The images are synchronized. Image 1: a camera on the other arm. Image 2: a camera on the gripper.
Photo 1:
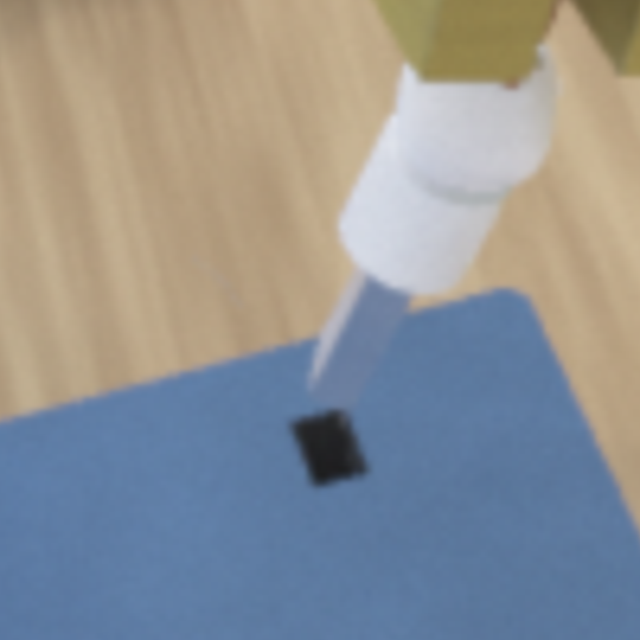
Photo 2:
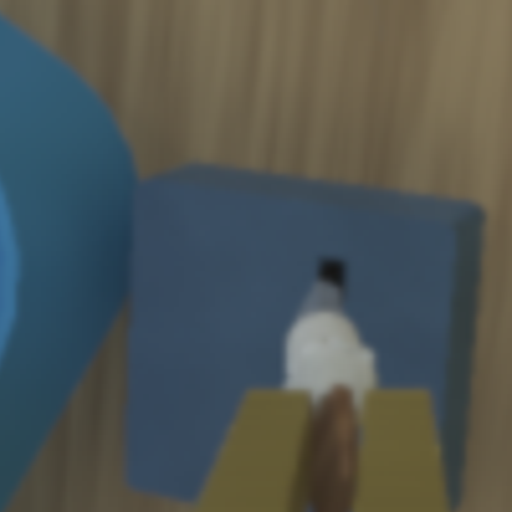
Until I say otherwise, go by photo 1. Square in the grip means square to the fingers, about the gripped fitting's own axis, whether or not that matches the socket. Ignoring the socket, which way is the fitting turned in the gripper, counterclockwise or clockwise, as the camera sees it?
It's turned clockwise in the gripper.
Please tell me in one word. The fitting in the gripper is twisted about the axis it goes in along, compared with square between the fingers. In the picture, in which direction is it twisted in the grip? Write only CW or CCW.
CW
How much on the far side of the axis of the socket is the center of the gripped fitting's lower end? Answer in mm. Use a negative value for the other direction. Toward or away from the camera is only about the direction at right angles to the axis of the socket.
-0.7
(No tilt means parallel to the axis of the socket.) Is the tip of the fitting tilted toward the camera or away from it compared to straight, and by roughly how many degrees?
Away from the camera, 3.7°
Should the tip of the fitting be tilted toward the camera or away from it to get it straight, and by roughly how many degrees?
Toward the camera, 3.7°
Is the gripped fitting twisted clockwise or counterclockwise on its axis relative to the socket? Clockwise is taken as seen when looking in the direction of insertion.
clockwise
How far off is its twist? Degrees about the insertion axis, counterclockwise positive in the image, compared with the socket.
-24.1
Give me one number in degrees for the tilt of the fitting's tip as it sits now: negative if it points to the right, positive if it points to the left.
+26.1°
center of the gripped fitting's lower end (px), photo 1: [334, 377]
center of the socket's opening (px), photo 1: [329, 446]
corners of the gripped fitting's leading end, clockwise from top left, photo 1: [318, 339], [362, 356], [349, 416], [304, 399]
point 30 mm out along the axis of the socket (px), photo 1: [285, 170]
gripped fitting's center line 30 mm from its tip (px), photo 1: [474, 107]
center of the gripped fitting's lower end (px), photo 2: [318, 301]
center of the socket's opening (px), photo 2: [331, 282]
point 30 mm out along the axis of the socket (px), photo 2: [253, 333]
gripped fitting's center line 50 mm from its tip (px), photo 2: [335, 471]
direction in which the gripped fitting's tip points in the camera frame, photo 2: [-0.11, -0.31, 0.94]
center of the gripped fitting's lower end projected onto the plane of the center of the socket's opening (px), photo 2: [337, 288]
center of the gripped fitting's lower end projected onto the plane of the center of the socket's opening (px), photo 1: [345, 450]
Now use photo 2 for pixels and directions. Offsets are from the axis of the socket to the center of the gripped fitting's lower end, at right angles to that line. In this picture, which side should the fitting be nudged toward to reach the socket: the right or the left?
It should be nudged toward the left.
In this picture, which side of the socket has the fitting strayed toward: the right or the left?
It has strayed toward the right.
